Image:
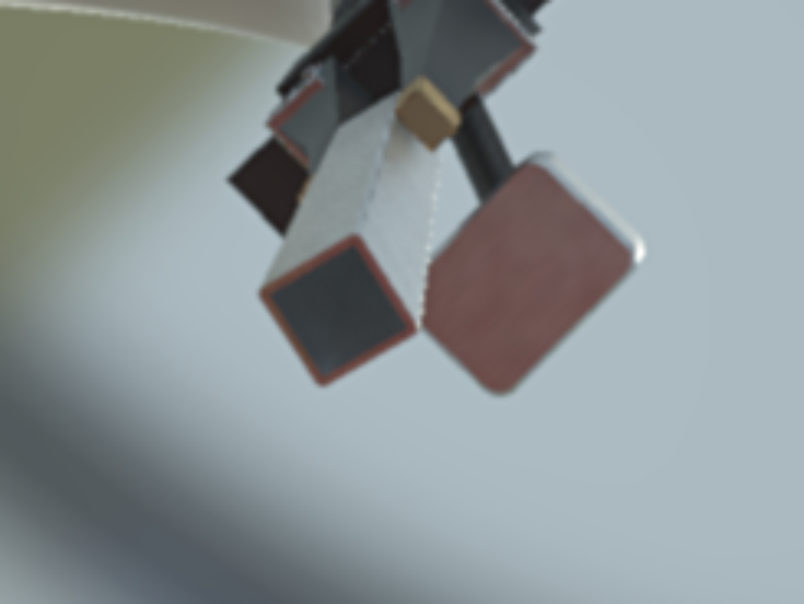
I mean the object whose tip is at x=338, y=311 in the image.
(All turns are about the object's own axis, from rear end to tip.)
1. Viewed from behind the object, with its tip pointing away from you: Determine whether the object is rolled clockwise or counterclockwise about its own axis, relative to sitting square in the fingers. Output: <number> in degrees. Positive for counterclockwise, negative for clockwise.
12
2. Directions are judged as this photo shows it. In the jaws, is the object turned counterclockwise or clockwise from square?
Clockwise
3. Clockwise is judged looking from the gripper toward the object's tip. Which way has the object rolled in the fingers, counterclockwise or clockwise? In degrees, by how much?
Counterclockwise, 12°
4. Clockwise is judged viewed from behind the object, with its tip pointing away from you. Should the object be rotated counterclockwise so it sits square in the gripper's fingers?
No
